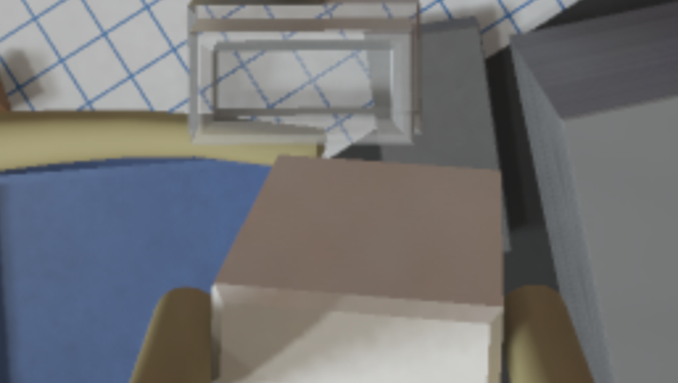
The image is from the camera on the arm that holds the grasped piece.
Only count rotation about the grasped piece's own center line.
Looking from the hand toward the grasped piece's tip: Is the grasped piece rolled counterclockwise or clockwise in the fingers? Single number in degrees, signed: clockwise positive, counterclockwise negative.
3
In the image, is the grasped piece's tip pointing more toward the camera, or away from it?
Away
